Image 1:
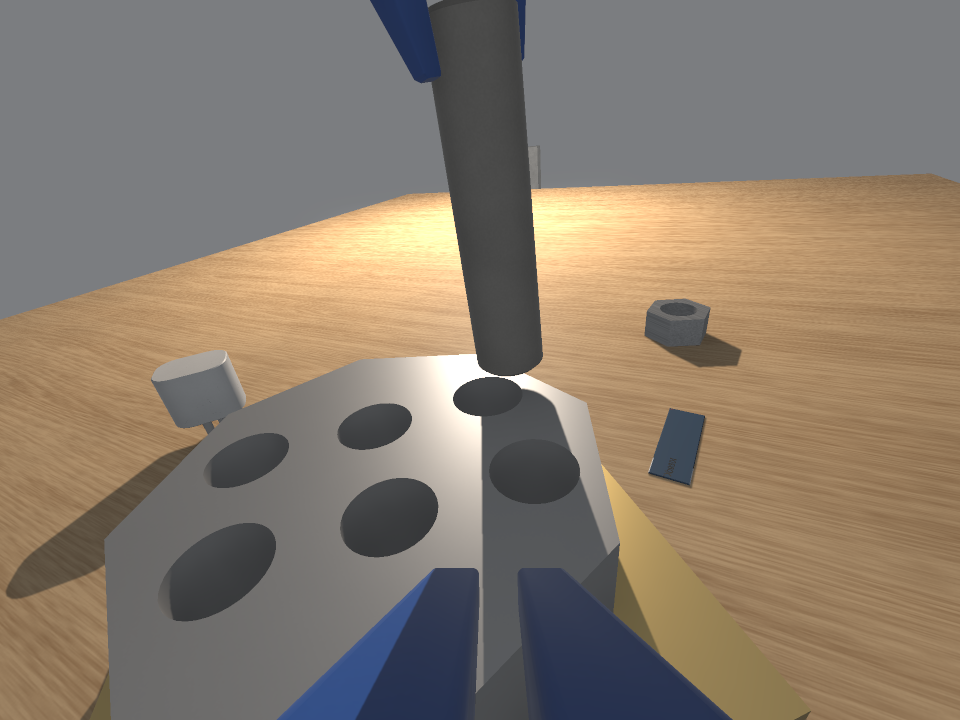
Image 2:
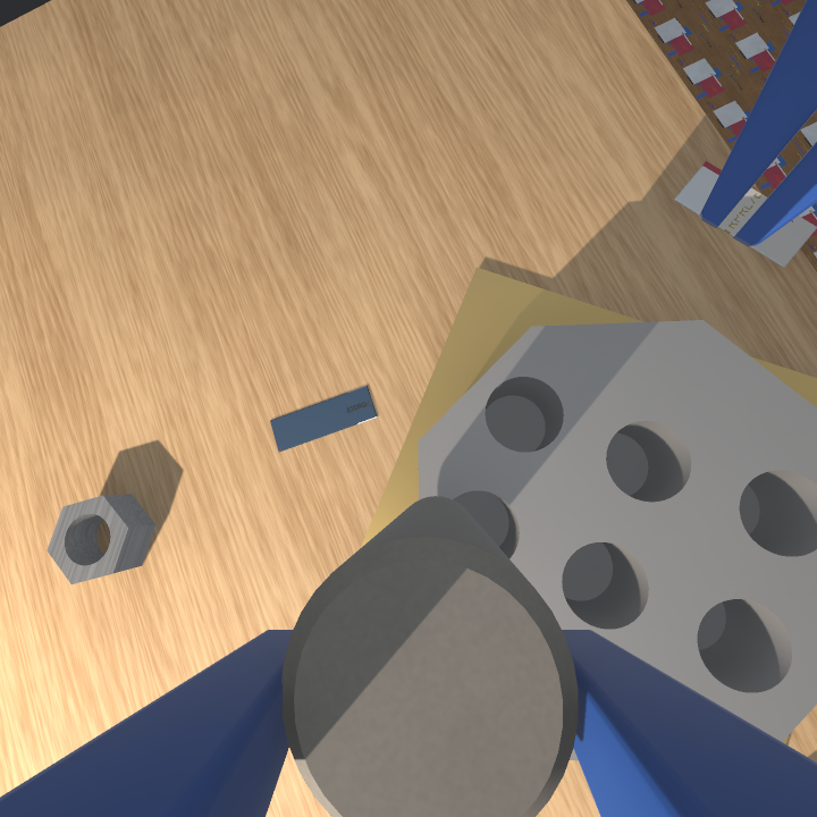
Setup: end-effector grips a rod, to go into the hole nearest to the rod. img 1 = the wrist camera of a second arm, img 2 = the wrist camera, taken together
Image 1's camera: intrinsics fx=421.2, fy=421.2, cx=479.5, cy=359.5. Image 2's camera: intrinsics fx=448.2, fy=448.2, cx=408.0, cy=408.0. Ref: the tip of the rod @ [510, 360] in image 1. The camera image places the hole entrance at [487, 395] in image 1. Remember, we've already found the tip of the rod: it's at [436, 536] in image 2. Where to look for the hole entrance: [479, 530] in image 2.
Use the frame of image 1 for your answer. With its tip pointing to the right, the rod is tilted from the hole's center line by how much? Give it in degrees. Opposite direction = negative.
2.3
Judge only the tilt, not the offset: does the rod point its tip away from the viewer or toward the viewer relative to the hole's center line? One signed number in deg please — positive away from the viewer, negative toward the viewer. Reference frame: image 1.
1.6
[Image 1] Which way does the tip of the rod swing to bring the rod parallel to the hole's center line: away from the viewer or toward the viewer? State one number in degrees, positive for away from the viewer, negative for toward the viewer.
-1.6
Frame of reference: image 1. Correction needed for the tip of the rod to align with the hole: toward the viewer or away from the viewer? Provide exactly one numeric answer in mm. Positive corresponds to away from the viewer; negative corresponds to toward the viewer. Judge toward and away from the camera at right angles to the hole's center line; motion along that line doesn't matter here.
-11.2
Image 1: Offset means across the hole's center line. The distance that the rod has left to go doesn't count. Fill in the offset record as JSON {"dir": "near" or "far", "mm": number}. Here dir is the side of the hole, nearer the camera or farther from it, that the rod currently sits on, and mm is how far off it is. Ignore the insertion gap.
{"dir": "far", "mm": 11.2}
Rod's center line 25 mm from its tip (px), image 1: [504, 310]
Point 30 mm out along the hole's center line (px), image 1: [481, 334]
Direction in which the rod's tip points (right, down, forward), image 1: [0.14, 0.85, 0.51]
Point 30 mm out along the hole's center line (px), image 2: [482, 540]
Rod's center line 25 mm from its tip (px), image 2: [436, 545]
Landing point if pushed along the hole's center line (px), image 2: [438, 533]
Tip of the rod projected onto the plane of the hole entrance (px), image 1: [511, 379]
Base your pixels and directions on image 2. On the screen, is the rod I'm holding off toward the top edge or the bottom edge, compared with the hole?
bottom
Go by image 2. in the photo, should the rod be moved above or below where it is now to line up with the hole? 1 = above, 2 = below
1
